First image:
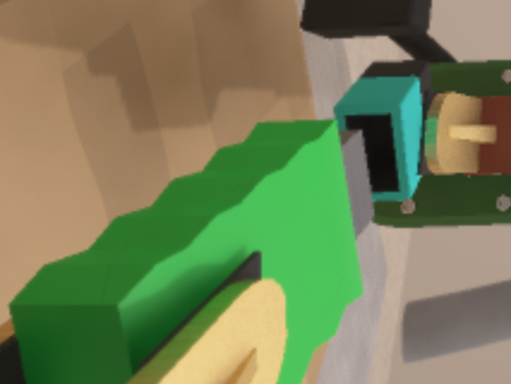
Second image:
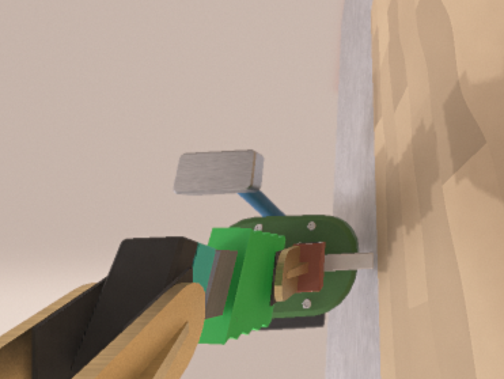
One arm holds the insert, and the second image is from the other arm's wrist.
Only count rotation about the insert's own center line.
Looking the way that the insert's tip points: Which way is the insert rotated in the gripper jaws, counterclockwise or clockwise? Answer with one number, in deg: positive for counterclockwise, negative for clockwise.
+4
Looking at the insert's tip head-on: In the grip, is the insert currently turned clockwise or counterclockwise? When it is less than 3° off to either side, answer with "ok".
Clockwise
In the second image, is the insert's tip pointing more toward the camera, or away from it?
Toward
